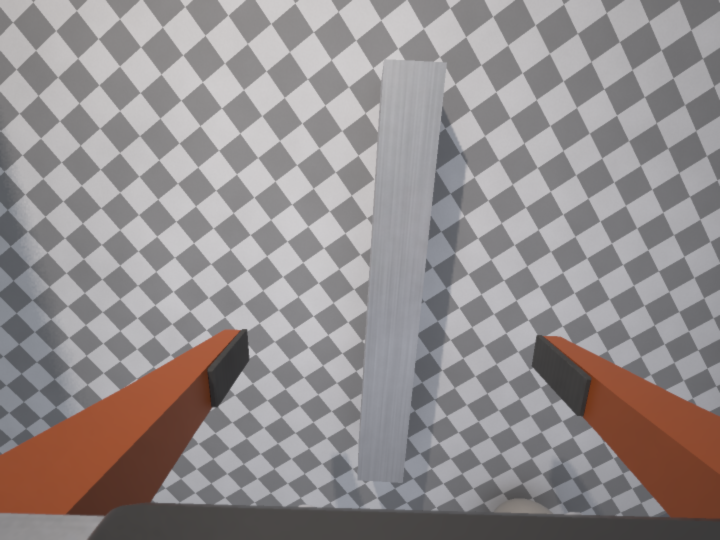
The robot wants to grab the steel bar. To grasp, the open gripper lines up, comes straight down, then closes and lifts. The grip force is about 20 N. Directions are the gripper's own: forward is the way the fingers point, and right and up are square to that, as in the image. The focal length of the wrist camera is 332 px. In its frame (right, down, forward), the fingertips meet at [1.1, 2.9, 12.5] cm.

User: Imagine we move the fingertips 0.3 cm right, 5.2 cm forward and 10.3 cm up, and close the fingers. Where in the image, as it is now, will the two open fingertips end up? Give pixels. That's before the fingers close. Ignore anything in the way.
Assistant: [278, 84] and [515, 86]

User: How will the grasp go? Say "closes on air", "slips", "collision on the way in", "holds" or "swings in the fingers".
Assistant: swings in the fingers

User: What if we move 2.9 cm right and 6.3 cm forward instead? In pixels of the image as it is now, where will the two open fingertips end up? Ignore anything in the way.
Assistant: [338, 293] and [531, 297]

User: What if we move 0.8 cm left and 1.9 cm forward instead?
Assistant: [246, 324] and [494, 329]

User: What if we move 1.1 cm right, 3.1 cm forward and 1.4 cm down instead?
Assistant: [296, 340] and [521, 345]

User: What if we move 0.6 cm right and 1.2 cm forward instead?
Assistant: [273, 332] and [534, 337]
